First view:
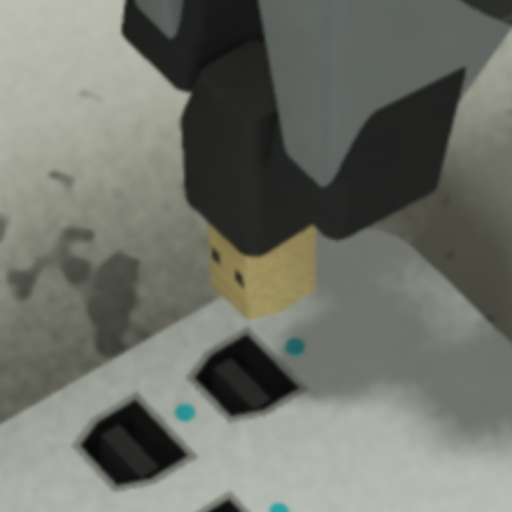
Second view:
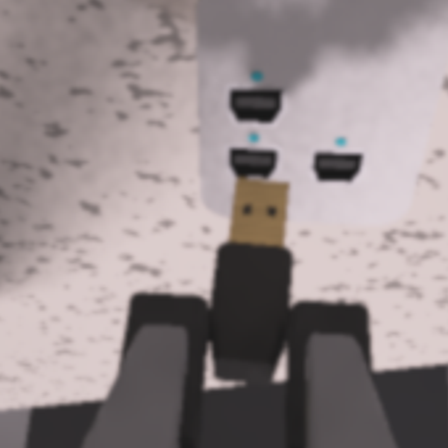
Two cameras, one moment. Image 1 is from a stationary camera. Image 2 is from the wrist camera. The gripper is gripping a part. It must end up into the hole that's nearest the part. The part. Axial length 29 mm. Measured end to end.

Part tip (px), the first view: (259, 284)
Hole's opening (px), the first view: (243, 379)
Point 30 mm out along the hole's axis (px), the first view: (266, 187)
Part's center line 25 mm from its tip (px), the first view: (254, 112)
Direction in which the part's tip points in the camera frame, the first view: [-0.08, 0.61, 0.79]
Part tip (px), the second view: (262, 193)
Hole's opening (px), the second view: (255, 106)
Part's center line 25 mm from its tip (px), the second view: (246, 343)
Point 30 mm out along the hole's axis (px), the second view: (248, 254)
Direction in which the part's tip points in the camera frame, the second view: [0.10, -0.81, 0.58]
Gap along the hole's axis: 17.7 mm
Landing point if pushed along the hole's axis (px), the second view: (265, 110)
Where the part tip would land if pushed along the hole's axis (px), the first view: (245, 393)
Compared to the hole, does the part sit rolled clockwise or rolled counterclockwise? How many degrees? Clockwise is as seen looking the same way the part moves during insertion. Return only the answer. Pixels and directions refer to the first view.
0 degrees
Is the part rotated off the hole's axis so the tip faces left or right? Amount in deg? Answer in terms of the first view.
Right, 5 degrees
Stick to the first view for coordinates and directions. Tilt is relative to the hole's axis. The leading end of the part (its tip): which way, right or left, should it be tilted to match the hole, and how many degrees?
Left, 5°
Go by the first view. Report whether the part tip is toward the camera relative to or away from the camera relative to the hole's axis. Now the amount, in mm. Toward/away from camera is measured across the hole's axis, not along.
Toward, 1.8 mm
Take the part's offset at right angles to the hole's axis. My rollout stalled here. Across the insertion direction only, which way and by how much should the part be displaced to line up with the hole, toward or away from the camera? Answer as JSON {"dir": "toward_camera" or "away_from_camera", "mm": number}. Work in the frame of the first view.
{"dir": "away_from_camera", "mm": 1.8}
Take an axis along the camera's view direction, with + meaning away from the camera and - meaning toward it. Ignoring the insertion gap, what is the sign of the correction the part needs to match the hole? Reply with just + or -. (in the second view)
-
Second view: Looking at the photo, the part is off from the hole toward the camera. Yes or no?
No
